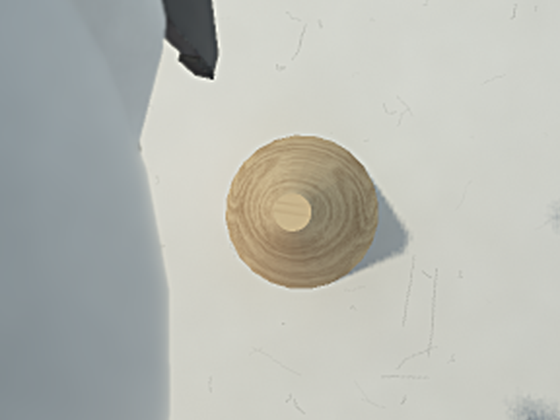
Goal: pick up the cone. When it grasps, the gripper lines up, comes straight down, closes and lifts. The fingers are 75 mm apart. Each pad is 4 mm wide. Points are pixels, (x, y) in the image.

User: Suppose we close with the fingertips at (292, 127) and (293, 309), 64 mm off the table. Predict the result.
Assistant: It's held firmly, and lifts cleanly.
